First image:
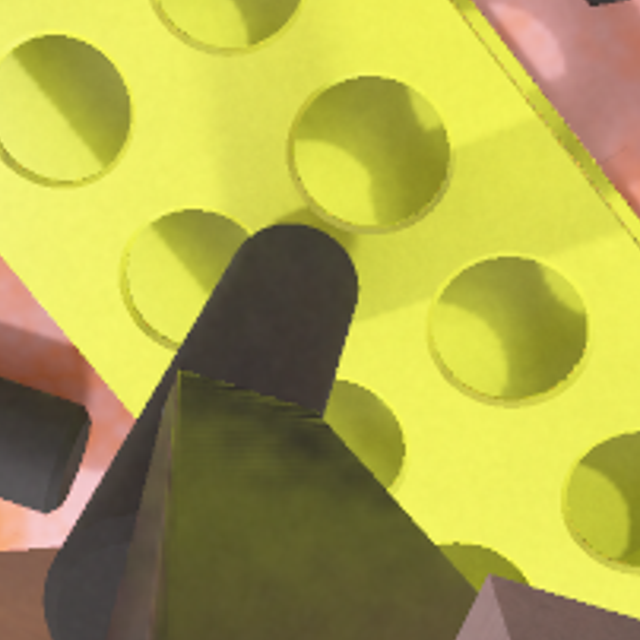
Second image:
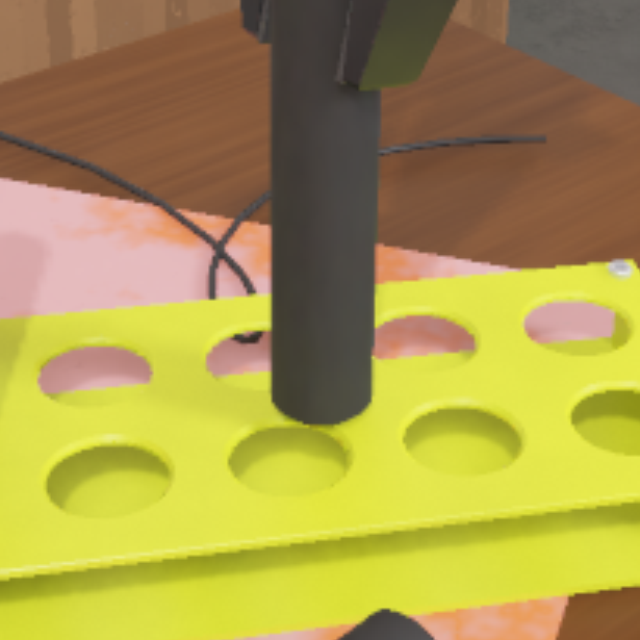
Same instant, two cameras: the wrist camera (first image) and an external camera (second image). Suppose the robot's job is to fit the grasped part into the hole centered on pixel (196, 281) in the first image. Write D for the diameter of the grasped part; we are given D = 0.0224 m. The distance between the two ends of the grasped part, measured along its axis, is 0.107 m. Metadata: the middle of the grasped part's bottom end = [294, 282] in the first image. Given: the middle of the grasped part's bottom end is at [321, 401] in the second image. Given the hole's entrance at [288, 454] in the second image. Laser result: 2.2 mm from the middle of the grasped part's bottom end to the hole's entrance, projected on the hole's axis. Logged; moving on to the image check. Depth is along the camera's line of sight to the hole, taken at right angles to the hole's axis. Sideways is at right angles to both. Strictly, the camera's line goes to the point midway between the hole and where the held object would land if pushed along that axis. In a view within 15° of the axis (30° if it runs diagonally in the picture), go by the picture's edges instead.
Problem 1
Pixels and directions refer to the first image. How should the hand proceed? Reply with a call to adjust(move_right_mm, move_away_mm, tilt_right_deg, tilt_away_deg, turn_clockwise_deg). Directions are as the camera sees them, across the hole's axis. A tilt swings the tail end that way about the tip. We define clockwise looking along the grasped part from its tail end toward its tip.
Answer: adjust(-14.9, 9.4, 0, 0, 0)
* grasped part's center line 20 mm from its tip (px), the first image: [276, 323]
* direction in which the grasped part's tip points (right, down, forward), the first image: [0.20, -0.28, 0.94]
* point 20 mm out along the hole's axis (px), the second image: [288, 377]
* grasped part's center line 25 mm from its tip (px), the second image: [322, 305]
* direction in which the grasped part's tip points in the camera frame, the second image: [-0.03, 0.89, 0.45]
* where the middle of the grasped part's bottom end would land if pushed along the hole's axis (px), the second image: [321, 409]
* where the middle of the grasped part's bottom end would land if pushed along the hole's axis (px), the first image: [296, 278]
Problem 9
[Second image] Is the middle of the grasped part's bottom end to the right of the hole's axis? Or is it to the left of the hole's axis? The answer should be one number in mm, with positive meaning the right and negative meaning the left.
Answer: 7
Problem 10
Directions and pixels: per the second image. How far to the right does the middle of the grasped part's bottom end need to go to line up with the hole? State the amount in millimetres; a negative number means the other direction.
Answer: -7
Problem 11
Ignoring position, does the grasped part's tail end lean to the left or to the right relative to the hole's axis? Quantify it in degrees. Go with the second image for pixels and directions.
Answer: 0.0°
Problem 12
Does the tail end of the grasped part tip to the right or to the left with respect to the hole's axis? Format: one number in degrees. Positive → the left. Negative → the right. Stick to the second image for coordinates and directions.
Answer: 0.0
